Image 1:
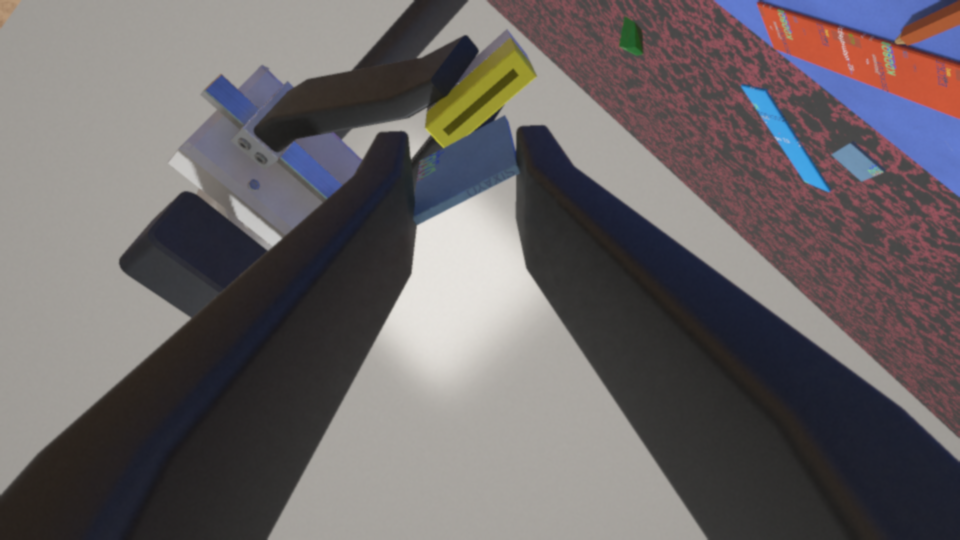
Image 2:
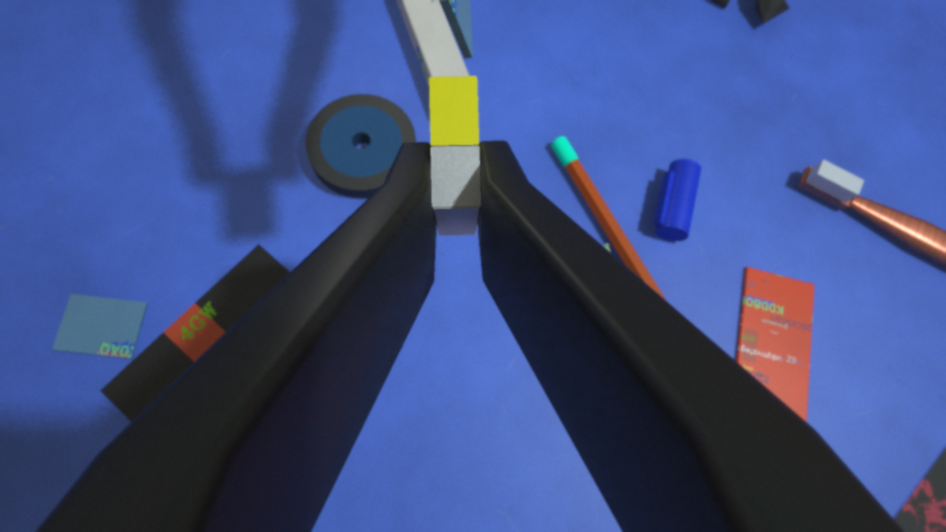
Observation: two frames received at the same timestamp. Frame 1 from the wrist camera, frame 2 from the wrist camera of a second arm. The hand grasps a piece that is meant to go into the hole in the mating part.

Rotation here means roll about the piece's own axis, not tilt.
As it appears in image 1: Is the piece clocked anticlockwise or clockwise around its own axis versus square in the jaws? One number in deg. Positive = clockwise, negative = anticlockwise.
-27
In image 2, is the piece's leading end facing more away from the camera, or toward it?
toward
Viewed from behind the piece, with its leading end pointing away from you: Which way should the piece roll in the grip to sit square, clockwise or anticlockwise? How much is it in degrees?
clockwise, 27°
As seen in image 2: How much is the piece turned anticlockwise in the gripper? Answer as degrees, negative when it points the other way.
-27
